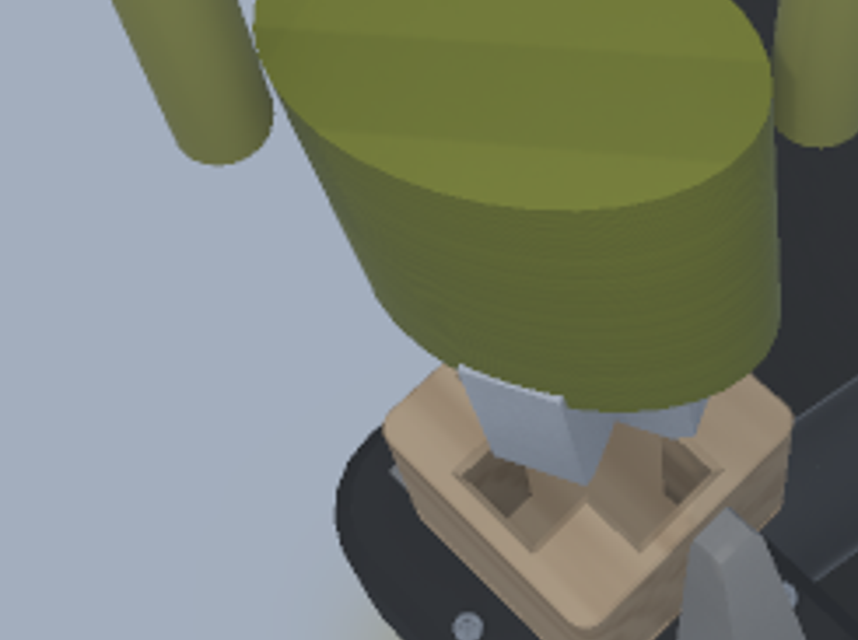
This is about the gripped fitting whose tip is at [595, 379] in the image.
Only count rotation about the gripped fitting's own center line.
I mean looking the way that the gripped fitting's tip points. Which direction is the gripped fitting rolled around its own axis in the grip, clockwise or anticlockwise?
clockwise
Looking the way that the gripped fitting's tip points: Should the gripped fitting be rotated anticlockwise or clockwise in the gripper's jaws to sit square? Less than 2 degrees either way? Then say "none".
anticlockwise
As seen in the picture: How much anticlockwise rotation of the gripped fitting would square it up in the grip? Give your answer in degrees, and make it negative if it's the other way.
23
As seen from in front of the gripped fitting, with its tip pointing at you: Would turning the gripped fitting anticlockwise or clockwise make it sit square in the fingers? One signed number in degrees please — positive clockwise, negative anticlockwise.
23
